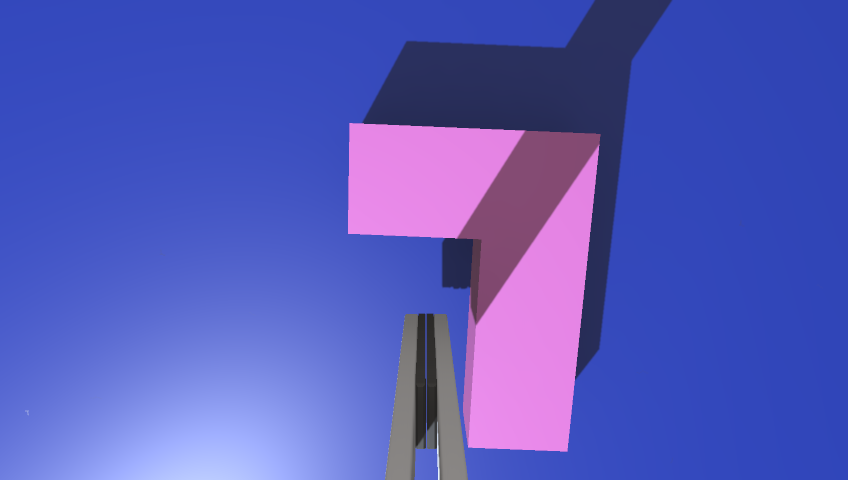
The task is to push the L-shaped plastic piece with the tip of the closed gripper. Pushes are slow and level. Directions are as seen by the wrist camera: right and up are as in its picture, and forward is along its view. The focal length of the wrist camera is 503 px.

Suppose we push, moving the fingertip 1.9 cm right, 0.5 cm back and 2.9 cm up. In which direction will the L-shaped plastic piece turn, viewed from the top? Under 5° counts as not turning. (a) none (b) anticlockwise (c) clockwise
a
